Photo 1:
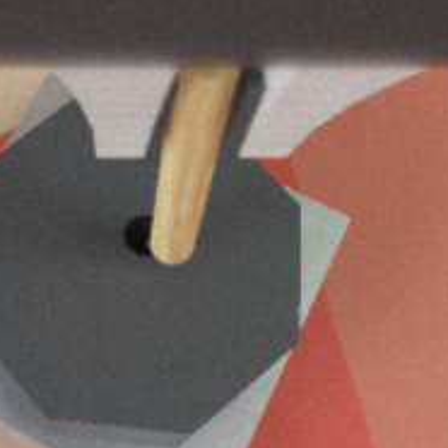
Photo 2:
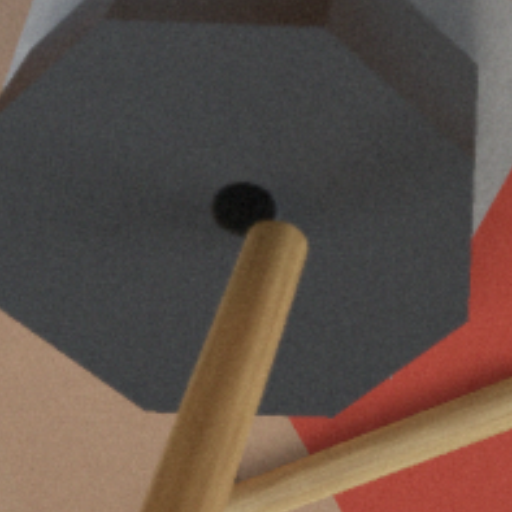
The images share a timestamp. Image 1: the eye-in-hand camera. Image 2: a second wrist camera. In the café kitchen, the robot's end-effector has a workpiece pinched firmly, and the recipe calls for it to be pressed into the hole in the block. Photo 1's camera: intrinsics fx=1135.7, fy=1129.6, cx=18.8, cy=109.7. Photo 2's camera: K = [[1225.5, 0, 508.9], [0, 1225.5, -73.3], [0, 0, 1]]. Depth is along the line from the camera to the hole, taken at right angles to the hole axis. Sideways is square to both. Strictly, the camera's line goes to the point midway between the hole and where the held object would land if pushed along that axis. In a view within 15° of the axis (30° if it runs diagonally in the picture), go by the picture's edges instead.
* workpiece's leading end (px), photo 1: x=171, y=243
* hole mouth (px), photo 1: x=146, y=234
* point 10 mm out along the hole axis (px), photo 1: x=153, y=212
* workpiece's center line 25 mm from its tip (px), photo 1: x=184, y=182
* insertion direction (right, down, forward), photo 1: [0.00, 0.39, 0.92]
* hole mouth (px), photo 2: x=245, y=209
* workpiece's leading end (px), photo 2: x=276, y=245
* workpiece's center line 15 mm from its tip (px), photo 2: x=233, y=366
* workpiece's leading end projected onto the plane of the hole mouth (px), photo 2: x=281, y=226
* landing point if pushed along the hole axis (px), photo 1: x=169, y=249

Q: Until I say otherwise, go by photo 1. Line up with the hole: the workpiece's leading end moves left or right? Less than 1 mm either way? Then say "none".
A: left

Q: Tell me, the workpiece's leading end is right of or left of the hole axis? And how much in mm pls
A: 3.8 mm right

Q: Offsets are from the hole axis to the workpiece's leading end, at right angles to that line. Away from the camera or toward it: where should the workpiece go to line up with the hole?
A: Away from it

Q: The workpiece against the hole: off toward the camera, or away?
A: toward the camera
